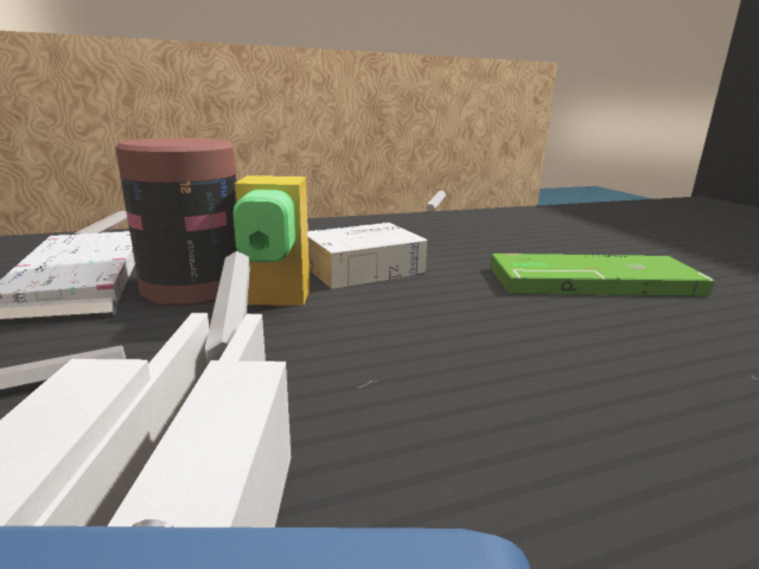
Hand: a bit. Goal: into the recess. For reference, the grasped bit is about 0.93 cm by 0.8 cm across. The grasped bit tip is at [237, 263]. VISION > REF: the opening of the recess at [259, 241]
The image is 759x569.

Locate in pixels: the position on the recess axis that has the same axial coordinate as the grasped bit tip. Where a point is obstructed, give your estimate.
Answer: [239, 265]
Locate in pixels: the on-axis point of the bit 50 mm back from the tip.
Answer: [229, 320]
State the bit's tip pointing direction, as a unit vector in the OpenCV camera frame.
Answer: [-0.22, -0.35, 0.91]
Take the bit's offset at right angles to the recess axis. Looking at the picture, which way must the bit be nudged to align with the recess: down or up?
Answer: Down
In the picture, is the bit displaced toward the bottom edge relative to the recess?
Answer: No
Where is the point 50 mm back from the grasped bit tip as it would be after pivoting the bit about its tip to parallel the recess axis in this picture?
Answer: [188, 322]
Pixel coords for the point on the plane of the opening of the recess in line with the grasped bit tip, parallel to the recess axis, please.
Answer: [258, 238]
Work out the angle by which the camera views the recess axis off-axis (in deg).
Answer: 21°
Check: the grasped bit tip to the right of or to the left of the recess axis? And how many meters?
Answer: Left, 0.0004 m
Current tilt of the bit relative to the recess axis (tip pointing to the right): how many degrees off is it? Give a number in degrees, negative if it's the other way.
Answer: -12
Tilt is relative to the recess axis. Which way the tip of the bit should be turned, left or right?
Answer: It should be turned to the right.
